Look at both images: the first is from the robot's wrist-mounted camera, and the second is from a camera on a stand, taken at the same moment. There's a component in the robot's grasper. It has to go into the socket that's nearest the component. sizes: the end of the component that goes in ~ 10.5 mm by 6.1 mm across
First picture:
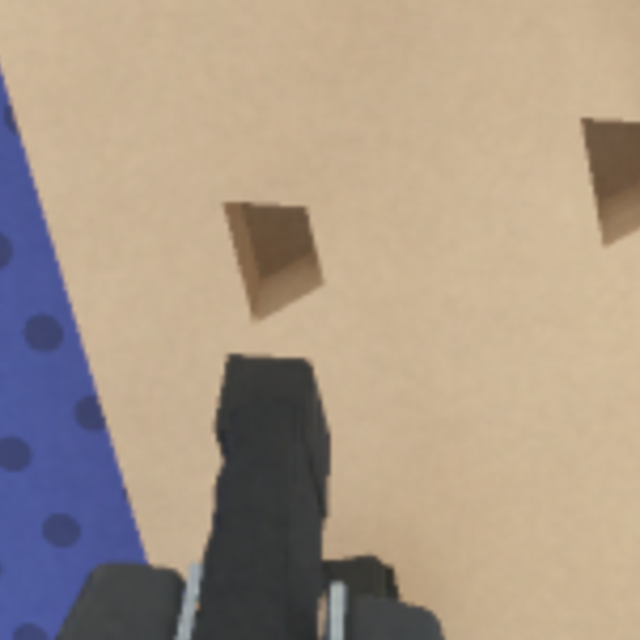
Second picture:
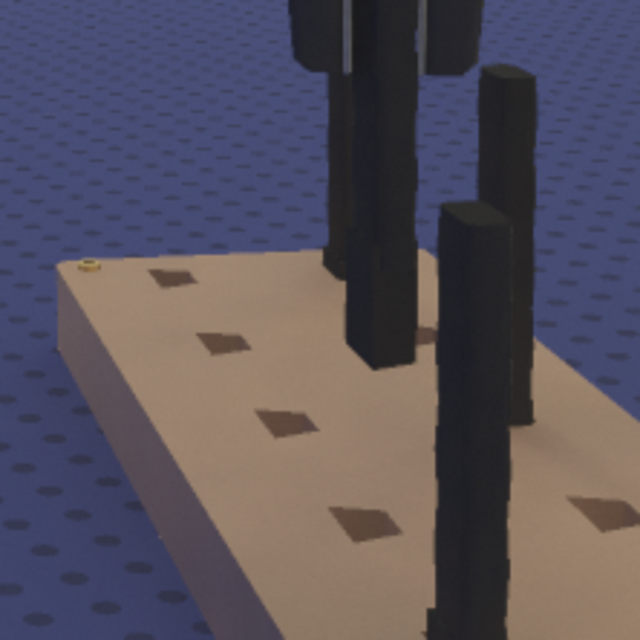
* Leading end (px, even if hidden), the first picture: (282, 404)
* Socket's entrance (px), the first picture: (276, 255)
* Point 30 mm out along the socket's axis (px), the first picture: (260, 376)
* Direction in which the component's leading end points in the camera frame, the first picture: [0.09, -0.42, 0.90]
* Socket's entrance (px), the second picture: (367, 523)
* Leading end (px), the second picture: (383, 356)
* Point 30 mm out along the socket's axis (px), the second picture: (368, 293)
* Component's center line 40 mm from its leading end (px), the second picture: (385, 34)
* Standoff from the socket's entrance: 2.35 cm
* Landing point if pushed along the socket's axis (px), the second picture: (381, 539)
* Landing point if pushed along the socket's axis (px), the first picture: (292, 306)

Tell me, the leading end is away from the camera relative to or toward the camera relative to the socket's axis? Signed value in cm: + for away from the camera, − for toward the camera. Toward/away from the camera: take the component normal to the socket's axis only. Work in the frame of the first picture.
0.46

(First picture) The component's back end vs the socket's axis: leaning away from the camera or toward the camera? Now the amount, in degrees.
0 degrees

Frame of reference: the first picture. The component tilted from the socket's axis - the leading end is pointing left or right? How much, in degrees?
0 degrees

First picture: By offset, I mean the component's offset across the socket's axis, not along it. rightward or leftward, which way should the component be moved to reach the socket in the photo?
leftward

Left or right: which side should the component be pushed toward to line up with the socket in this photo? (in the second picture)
left

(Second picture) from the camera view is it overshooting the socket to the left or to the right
to the right

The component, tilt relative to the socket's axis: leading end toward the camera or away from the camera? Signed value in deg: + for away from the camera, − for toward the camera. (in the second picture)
0
